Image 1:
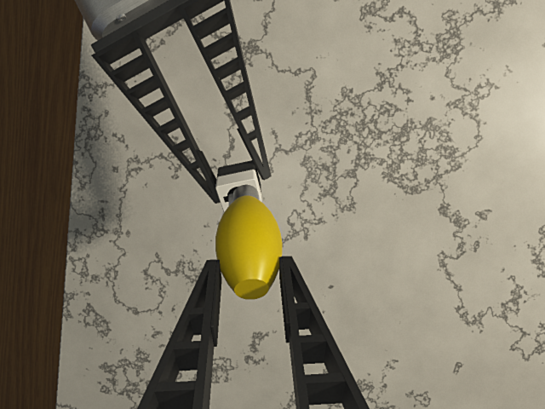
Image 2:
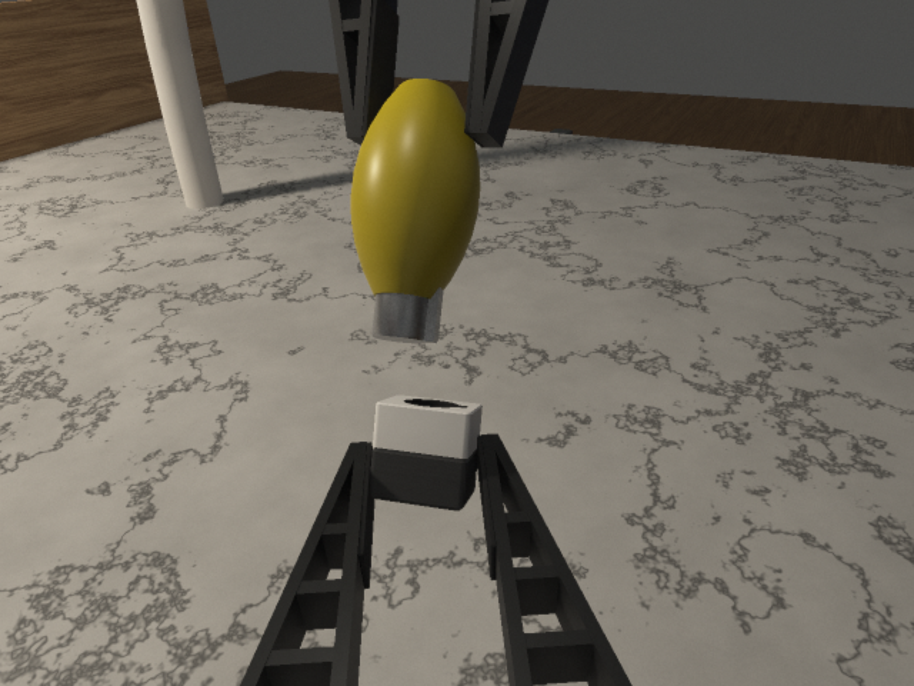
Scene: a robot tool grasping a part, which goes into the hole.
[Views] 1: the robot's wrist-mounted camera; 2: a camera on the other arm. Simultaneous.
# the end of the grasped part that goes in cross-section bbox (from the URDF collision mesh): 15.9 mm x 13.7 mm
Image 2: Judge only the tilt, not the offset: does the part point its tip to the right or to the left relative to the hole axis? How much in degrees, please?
Left, 1°

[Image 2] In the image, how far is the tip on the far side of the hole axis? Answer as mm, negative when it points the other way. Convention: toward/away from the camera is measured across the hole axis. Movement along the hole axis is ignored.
-8.9

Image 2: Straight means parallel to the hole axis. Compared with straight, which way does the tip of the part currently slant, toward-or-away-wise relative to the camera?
Toward the camera

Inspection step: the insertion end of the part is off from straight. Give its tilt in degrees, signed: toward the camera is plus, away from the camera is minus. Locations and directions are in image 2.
8°

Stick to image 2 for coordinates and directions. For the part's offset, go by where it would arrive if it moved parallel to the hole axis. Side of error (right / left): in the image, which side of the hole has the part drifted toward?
Left

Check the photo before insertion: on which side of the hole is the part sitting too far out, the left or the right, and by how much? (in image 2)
The left, 9.1 mm

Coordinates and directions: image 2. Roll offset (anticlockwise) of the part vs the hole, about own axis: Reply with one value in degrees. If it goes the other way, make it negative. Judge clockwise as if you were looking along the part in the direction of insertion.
-3

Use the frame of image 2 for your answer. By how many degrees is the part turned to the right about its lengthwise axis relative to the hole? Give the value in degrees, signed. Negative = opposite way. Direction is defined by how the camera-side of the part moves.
-3

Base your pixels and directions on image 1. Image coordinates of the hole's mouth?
(239, 196)

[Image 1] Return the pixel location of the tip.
(245, 193)

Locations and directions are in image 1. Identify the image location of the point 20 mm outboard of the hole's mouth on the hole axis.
(238, 216)

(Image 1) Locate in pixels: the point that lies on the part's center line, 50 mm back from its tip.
(250, 267)

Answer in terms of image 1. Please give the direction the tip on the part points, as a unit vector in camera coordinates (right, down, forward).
[-0.08, -0.67, 0.73]

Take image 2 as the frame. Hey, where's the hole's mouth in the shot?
(431, 403)

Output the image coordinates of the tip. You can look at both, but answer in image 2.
(399, 339)

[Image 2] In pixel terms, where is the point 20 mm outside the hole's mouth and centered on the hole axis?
(438, 325)

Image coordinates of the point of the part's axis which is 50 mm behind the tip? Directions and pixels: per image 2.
(422, 139)

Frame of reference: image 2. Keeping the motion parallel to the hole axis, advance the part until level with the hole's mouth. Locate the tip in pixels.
(394, 405)

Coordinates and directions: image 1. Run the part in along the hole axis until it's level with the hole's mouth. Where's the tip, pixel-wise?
(245, 178)

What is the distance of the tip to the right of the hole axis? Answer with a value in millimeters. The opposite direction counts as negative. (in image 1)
3.7

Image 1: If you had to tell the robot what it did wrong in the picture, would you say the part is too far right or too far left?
I'd say it's too far right.
